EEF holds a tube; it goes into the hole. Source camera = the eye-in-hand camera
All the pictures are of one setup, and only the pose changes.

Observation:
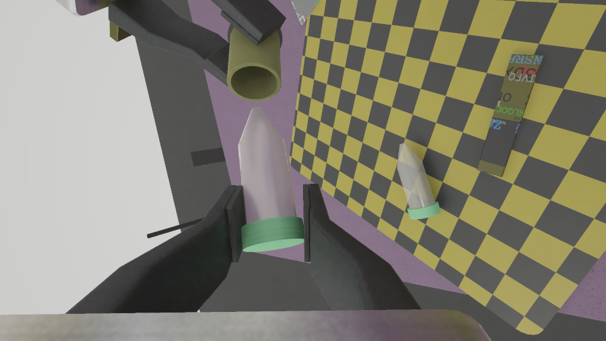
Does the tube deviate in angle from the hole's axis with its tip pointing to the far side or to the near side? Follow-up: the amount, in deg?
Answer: near side, 5 degrees

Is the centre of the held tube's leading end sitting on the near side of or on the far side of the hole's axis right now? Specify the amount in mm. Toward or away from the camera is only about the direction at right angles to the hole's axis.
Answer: far side, 7.1 mm

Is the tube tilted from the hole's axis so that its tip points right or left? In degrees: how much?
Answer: left, 7 degrees

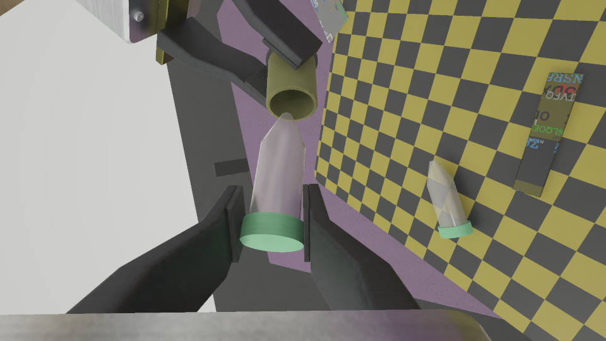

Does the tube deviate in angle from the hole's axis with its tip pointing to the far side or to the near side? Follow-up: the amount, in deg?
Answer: near side, 1 degree

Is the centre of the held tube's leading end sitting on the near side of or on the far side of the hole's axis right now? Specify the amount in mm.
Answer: far side, 4.2 mm

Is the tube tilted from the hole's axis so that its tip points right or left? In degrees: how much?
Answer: right, 5 degrees

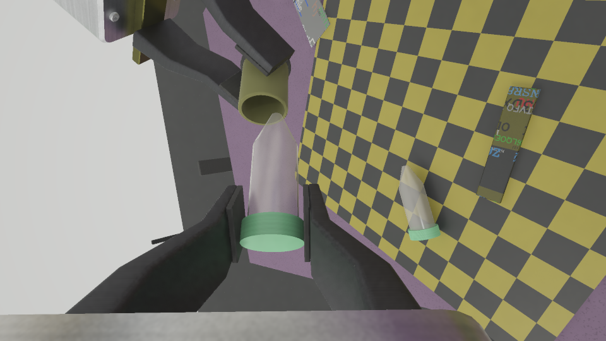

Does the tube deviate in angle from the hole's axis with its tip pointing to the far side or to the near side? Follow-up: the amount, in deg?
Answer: 0 degrees

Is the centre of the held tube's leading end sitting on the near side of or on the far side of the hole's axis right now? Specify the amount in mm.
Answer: near side, 1.6 mm

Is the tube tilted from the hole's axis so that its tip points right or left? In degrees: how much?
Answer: 0 degrees

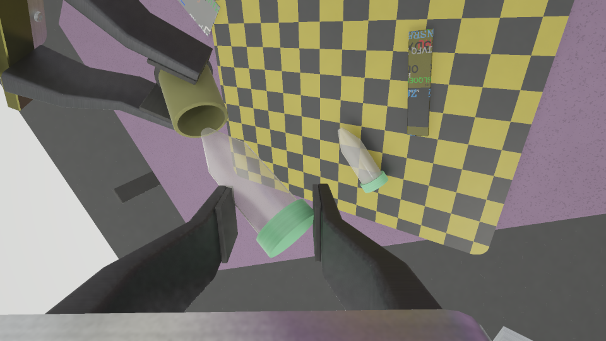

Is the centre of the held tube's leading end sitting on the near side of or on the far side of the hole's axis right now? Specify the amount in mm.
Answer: far side, 2.9 mm

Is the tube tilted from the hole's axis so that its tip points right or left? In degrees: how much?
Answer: left, 17 degrees

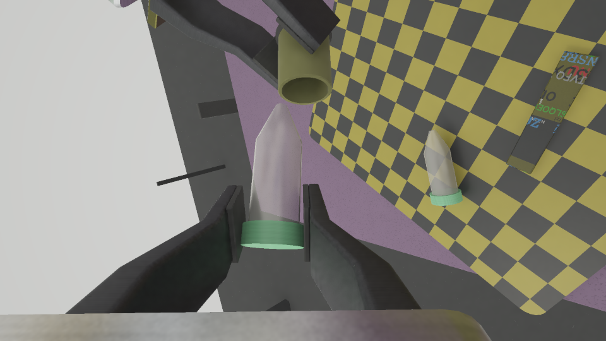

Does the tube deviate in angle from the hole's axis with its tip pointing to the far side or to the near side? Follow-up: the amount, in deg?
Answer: far side, 1 degree

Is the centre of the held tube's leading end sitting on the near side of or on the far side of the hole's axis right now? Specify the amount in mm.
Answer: far side, 3.4 mm

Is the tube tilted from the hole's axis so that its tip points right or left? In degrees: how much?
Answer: right, 3 degrees

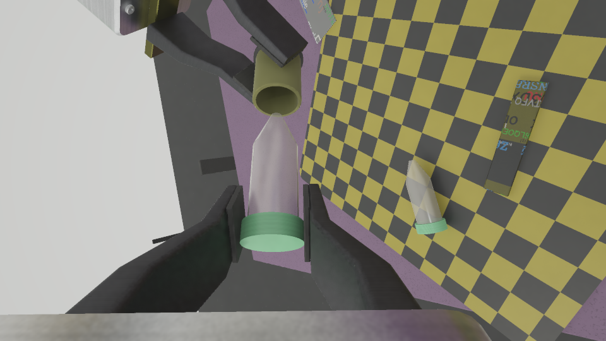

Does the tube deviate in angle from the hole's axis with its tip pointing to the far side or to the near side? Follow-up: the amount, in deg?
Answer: 0 degrees

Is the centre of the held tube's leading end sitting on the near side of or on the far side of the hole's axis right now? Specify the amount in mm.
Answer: 0.0 mm

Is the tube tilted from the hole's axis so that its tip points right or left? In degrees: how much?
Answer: 0 degrees

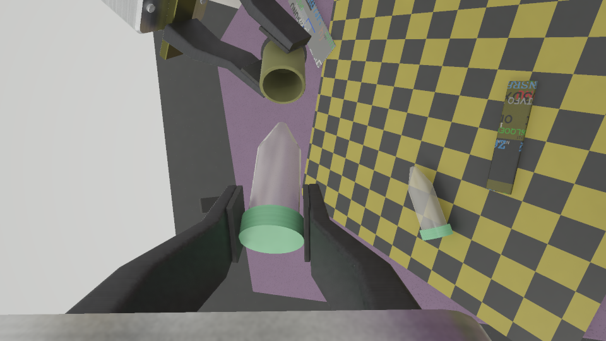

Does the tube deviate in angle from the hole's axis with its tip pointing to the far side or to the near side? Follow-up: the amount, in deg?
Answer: 0 degrees

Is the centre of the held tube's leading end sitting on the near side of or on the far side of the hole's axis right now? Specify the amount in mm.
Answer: far side, 8.0 mm

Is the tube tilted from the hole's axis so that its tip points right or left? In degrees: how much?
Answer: right, 2 degrees

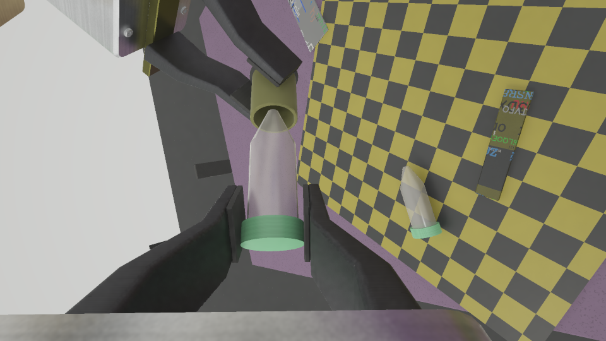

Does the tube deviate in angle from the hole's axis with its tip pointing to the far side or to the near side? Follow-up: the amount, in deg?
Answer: near side, 4 degrees

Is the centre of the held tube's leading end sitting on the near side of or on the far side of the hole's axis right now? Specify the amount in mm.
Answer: near side, 12.1 mm

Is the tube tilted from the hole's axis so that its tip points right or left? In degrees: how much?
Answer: 0 degrees
